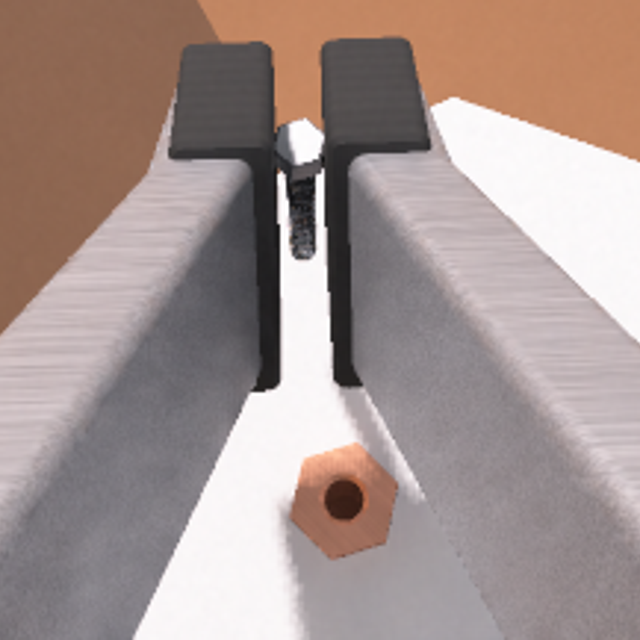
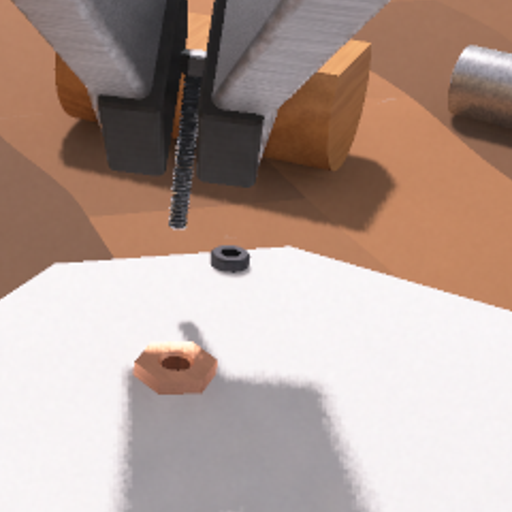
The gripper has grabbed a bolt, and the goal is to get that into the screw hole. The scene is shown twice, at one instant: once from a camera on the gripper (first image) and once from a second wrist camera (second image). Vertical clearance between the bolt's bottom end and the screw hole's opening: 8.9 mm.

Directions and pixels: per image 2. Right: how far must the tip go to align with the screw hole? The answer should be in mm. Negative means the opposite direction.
1.1

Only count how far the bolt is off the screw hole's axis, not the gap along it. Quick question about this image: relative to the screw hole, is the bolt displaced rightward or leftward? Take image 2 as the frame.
It's displaced leftward.

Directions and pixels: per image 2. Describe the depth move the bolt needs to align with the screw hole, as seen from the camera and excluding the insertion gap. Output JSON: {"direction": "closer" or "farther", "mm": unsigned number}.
{"direction": "closer", "mm": 24.2}

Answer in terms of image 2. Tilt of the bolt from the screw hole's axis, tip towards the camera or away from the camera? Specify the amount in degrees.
7° towards
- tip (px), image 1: [302, 249]
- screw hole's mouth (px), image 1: [343, 499]
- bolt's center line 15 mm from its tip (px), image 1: [300, 191]
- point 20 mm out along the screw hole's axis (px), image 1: [339, 474]
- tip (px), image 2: [177, 226]
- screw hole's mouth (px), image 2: [176, 360]
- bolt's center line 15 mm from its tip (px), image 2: [188, 130]
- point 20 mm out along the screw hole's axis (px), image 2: [185, 230]
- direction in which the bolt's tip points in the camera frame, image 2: [-0.10, 0.91, 0.41]
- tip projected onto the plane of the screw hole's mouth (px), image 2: [173, 278]
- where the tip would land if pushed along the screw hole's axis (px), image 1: [306, 269]

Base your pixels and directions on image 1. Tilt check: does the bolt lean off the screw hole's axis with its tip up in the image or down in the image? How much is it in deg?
7° down

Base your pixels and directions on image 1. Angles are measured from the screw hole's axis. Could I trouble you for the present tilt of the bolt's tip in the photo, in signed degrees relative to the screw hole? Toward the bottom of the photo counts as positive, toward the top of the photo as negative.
+7°
